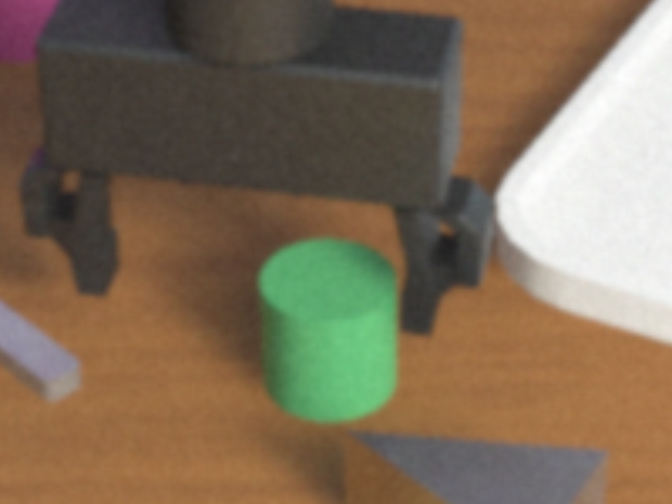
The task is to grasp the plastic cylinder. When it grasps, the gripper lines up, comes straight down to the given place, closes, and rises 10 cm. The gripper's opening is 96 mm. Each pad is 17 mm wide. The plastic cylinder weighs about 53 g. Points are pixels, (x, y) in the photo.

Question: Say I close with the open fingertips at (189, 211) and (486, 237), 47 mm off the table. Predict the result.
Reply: The fingers miss it, and close on air.
